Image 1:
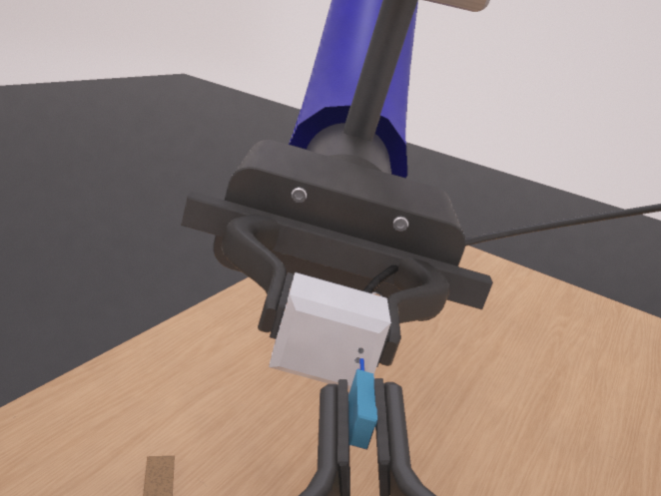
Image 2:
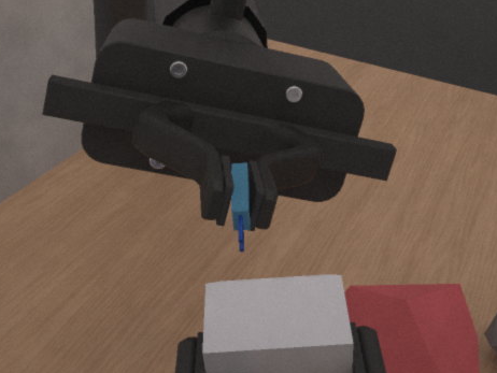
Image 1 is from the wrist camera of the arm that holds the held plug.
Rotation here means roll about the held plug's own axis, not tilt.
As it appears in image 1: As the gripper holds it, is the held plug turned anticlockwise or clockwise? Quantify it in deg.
Clockwise, 19°
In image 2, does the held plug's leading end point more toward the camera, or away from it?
Toward
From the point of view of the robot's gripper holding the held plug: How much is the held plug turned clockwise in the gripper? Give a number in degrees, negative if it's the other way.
19
